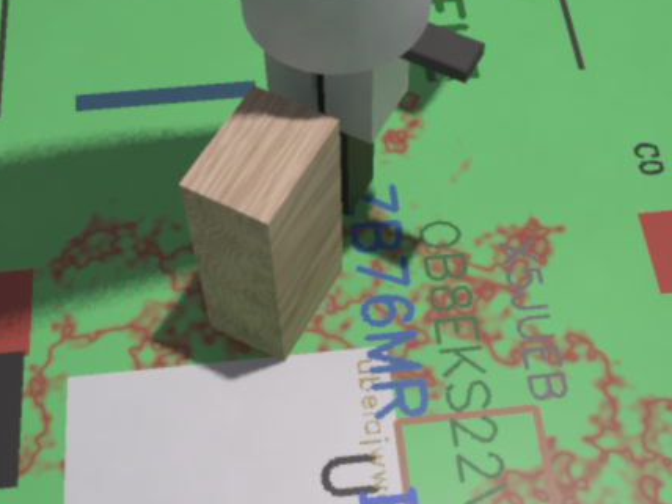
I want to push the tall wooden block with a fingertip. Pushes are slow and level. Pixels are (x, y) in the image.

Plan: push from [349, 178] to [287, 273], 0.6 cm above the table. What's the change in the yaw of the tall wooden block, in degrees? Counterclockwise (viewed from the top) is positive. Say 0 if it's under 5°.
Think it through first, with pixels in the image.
In the image, it goes mostly down.
The center of mass is at [270, 231]. Projected to the push's height, it's at [276, 289].
The push's line passes through the center of mass.
Pushing down, through the center of mass, slides it with almost no turn.
Answer: 0
